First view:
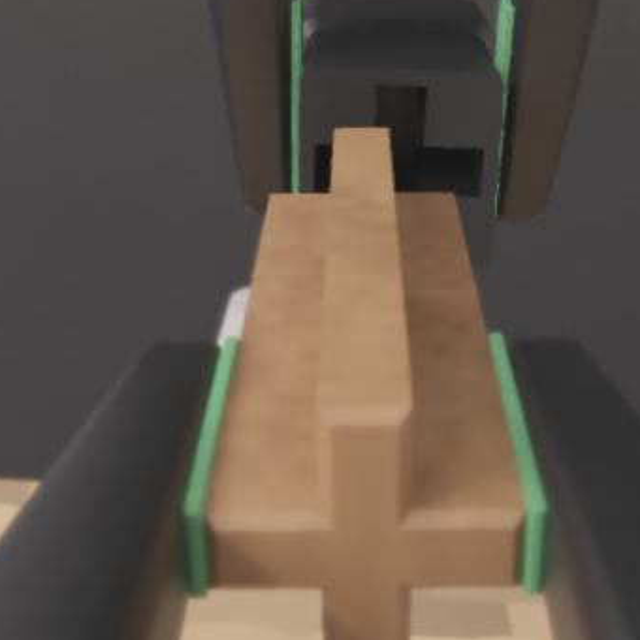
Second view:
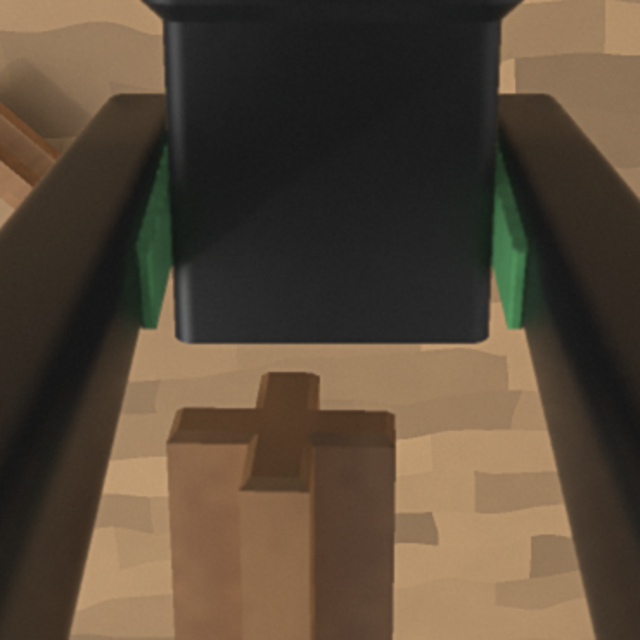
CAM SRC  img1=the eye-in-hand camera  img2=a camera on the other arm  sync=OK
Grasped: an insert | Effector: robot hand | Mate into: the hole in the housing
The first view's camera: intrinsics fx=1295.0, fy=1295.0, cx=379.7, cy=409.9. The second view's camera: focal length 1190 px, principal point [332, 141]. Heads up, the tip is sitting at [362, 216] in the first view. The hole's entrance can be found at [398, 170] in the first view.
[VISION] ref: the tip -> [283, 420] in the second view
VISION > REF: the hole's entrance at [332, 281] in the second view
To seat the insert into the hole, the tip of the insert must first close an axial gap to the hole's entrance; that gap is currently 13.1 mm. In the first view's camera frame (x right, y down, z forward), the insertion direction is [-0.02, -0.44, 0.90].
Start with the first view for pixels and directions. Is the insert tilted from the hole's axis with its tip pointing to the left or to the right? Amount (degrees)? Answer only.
0 degrees

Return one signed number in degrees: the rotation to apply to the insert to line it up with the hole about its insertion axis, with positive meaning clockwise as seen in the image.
2

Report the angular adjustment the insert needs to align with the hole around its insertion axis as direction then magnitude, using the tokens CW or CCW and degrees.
CW 2

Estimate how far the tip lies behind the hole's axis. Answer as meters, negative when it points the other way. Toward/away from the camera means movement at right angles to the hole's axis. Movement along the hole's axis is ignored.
0.0010

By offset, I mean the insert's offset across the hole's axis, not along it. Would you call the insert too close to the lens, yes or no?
No

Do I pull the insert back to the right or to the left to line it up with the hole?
right

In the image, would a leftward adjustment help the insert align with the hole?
No

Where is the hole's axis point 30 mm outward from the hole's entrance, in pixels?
[407, 259]

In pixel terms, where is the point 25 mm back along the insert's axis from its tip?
[363, 303]

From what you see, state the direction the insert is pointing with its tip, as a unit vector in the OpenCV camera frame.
[-0.02, -0.44, 0.90]

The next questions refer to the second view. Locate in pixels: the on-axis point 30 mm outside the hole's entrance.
[332, 603]

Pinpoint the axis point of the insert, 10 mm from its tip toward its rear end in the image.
[284, 524]

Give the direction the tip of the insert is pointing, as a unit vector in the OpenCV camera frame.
[0.00, -0.96, -0.28]

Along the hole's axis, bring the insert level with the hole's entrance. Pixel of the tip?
[281, 274]

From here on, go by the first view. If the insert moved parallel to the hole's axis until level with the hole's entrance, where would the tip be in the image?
[361, 181]

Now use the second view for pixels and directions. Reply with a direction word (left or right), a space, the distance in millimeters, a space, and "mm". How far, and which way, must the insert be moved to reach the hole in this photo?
right 4.0 mm

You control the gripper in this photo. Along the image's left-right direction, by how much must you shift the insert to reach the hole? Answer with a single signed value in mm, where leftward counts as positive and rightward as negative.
-4.0 mm
